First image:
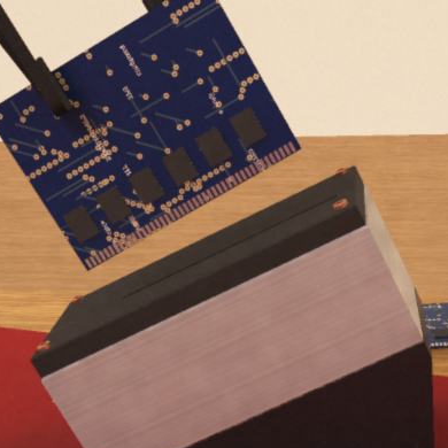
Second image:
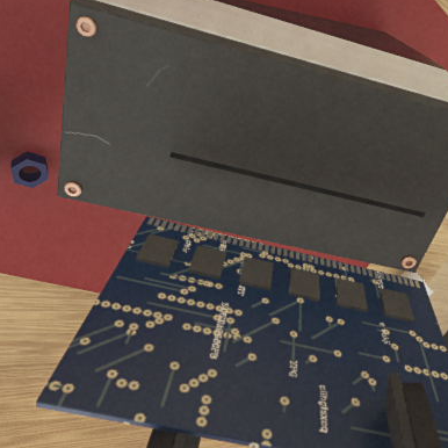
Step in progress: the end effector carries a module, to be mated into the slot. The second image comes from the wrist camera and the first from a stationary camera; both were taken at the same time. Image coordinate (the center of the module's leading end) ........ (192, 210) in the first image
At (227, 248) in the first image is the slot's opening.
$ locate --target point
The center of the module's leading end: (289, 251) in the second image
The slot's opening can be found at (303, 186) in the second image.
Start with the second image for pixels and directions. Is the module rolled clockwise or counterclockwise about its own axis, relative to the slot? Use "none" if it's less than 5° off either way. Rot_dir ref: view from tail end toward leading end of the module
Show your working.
Across its leading end, its midline runs from (153, 219) to (415, 281)
Matched to the slot, that would run from (153, 217) to (415, 283)
So it's rolled about 1° counterclockwise
=> none
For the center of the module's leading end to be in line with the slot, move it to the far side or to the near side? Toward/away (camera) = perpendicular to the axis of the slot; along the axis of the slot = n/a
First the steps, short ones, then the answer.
The second image: leading end at (289, 251), slot at (303, 186)
The first image: leading end at (192, 210), slot at (227, 248)
Let g be the gap along the axis, d the offset away from the second image's camera, and s the offset to the right in the second image
s ≈ -6.0 mm
In the second image it looks 20.2 mm out along the axis: 0.52 g + 0.85 d + 0.03 s = 20.2
In the first image it looks 17.4 mm out along the axis: 0.98 g - 0.19 d + 0.02 s = 17.4
Solving: g = 20.1 mm, d = 11.7 mm
=> Near side
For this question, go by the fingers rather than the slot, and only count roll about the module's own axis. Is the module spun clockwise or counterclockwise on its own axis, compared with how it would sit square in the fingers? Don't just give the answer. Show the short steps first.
Across its leading end, its midline runs from (153, 219) to (415, 281)
Square in the fingers, that would run from (153, 251) to (424, 251)
So it's rolled about 16° clockwise
=> Clockwise
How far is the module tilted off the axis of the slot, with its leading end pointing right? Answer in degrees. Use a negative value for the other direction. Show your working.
Leading end at (289, 251)
50 mm back along its center line: (282, 384)
If it were straight, that would be at (292, 395)
The difference has a component of 9.1 px left
At about 4.52 px/mm, that's 9.1 / 4.52 = 2.0 mm
Its tail end leans asin(2.0 / 50) = 2° that way, so its leading end points right
=> +2
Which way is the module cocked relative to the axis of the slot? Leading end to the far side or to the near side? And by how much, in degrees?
Far side, 4°
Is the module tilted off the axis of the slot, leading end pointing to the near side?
No
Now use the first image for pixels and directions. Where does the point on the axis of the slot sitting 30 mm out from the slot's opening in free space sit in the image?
(188, 176)
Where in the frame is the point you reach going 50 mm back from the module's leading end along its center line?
(116, 85)
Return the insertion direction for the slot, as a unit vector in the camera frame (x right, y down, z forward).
[0.43, 0.82, 0.37]
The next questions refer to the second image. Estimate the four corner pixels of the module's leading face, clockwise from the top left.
(153, 217), (416, 279), (415, 283), (153, 221)
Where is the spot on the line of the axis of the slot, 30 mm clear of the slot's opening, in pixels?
(308, 240)
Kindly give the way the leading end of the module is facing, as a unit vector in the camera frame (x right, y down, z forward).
[0.00, -0.42, 0.91]
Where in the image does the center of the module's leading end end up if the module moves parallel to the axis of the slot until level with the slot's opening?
(288, 215)
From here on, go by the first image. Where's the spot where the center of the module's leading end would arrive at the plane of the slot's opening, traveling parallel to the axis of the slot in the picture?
(219, 259)
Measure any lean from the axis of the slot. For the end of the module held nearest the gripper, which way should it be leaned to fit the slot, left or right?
right
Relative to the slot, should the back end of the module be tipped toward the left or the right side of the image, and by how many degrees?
Toward the right side, 3 degrees
